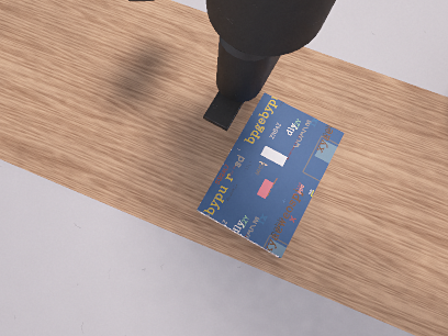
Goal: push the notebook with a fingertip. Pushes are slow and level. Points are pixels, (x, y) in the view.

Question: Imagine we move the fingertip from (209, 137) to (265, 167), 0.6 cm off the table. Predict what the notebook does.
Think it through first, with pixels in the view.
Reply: In the view, it goes mostly right.
The center of mass is at (271, 171).
The push's line passes through the center of mass.
Pushing right, through the center of mass, slides it with almost no turn.
Answer: It slides along with almost no turn.
